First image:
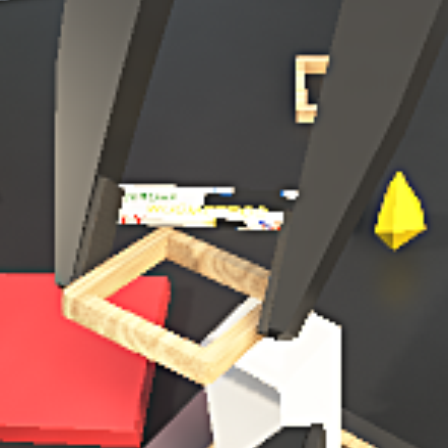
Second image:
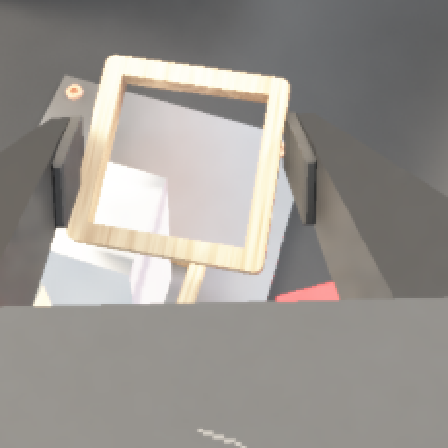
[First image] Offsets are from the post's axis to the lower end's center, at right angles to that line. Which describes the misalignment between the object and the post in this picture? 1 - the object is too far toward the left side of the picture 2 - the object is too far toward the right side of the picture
1
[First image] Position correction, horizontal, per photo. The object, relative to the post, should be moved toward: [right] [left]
Right
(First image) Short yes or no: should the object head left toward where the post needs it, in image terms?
No
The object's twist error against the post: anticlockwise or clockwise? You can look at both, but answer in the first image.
The twist error is anticlockwise.
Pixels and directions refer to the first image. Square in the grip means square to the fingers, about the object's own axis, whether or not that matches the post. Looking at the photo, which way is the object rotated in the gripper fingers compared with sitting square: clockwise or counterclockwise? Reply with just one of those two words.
clockwise
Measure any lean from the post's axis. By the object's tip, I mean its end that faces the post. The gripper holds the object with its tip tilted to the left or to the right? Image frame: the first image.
The tip is tilted to the left.
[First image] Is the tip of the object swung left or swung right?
It's swung left.
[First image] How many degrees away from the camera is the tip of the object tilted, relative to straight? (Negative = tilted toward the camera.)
-11°
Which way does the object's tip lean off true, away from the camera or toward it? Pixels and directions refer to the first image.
Toward
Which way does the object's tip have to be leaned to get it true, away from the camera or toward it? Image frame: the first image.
Away
